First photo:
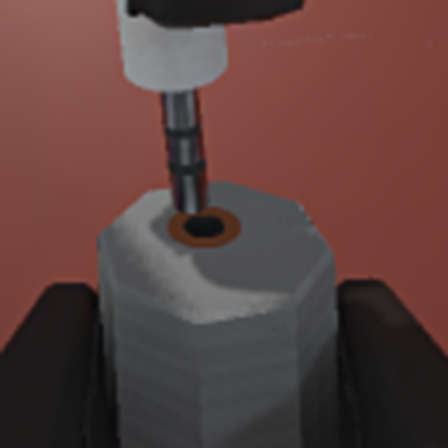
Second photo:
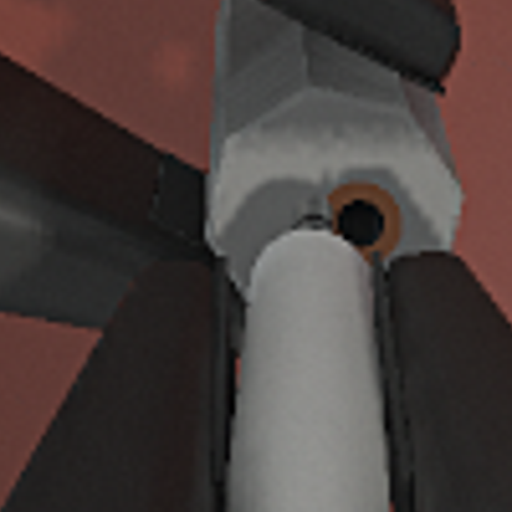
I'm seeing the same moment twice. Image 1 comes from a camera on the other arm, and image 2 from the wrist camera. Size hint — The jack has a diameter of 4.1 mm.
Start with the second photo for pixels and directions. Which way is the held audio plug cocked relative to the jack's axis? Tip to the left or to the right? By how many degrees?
right, 2.7 degrees

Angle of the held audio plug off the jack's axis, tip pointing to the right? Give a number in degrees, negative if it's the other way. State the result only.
2.7

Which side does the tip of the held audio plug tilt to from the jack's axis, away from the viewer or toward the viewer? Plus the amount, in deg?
away, 5.5 degrees

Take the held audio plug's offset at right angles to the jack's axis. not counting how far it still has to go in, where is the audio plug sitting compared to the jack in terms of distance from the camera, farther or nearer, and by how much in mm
nearer, 3.6 mm
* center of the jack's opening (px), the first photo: (204, 226)
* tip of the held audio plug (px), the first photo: (191, 206)
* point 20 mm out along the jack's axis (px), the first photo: (194, 24)
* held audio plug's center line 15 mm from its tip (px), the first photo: (174, 53)
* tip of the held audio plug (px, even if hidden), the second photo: (315, 214)
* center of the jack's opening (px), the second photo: (360, 223)
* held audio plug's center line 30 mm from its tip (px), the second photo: (309, 418)
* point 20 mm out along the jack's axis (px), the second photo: (381, 369)
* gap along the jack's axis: 0.49 cm
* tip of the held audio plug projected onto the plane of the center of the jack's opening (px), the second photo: (312, 185)
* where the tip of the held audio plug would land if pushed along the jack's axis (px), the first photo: (193, 258)
